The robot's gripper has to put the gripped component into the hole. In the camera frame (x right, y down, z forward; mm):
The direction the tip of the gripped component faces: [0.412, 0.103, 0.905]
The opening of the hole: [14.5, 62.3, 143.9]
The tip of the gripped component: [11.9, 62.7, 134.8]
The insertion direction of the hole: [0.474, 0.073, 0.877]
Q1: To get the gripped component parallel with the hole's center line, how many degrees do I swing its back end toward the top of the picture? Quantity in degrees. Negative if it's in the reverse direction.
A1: -2
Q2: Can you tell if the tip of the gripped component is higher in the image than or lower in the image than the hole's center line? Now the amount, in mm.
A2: 1 mm lower
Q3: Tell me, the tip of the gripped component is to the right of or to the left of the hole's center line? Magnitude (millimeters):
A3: 2 mm right
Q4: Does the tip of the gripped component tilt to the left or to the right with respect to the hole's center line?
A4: left
